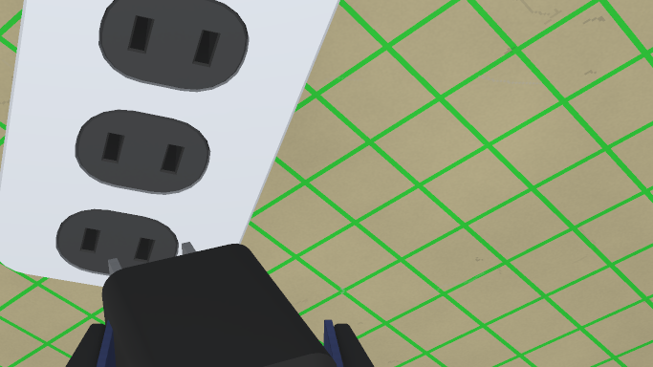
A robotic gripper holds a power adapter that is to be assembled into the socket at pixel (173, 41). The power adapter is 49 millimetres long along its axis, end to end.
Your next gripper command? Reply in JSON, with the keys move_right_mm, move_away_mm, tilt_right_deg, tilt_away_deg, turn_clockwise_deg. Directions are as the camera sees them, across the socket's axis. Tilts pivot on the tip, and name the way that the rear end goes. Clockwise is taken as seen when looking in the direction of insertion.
{"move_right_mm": 0.7, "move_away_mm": -18.8, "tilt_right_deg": -18, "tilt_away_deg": 22, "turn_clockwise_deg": 14}

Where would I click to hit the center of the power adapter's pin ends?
[150, 265]

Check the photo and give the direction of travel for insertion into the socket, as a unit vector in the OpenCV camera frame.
[0.01, -0.64, 0.77]

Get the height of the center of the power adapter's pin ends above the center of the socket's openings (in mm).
38.7

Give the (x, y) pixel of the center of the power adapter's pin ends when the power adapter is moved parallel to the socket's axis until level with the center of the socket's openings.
[163, 115]

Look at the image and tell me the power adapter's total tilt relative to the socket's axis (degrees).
28
